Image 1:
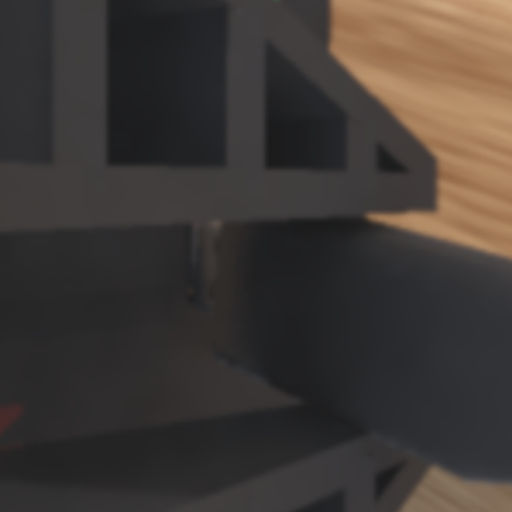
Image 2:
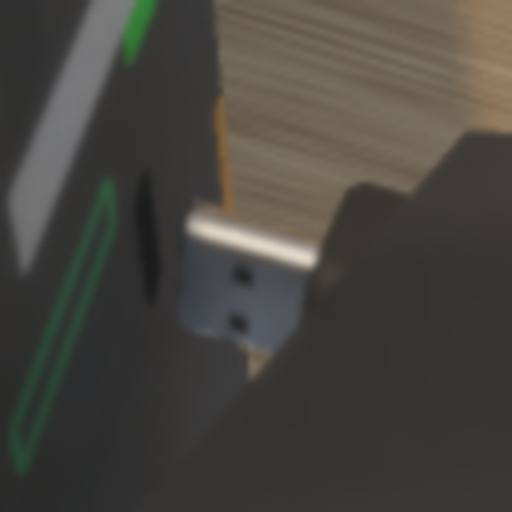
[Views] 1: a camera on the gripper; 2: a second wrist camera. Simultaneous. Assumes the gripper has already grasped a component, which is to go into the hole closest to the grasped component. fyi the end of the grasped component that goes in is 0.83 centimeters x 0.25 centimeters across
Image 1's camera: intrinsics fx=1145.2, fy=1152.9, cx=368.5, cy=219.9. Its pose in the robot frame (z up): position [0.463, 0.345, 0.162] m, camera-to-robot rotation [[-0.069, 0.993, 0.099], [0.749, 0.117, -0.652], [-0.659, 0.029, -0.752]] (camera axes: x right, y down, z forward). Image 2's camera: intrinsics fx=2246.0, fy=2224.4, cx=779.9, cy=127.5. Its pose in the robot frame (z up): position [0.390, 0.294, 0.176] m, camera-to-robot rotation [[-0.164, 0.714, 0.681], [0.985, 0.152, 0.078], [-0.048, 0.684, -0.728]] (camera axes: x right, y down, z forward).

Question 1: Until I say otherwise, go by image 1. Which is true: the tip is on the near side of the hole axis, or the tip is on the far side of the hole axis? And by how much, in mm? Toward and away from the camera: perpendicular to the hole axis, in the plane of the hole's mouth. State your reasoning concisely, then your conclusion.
Image 1: tip at [206, 259], hole at [201, 255]
Image 2: tip at [185, 264], hole at [148, 239]
Let g be the gap along the axis, d the offset away from image 1's camera, and s the offset downward in image 1
s ≈ 0.3 mm
In image 1 it looks 0.4 mm out along the axis: 0.65 g + 0.76 d = 0.4
In image 2 it looks 1.9 mm out along the axis: 0.97 g + 0.18 d + 0.15 s = 1.9
Solving: g = 2.2 mm, d = -1.3 mm
So: Near side, 1.3 mm

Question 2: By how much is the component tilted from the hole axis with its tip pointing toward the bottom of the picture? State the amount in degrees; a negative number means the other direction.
-8

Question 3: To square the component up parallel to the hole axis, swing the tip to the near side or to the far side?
Near side

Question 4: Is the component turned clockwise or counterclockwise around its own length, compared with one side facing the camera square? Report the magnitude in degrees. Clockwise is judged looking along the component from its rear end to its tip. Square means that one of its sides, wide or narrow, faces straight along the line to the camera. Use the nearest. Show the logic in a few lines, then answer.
Across its tip, its midline runs from [201, 308] to [211, 209]
Square to the camera, that would run from [188, 306] to [224, 212]
So it's rolled about 19° counterclockwise
So: Counterclockwise, 19°

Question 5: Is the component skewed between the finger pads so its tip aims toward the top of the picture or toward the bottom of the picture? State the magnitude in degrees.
Up, 9°
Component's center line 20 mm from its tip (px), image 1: [365, 319]
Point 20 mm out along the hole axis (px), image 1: [382, 276]
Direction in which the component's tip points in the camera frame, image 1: [-0.65, -0.18, 0.73]
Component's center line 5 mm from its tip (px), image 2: [281, 291]
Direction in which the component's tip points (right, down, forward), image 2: [-0.96, -0.28, -0.03]
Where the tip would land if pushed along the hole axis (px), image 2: [141, 259]
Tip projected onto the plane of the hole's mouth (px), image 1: [189, 257]

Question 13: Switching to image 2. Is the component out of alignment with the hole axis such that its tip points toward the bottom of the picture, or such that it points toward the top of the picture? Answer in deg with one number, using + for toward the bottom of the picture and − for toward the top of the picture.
-10
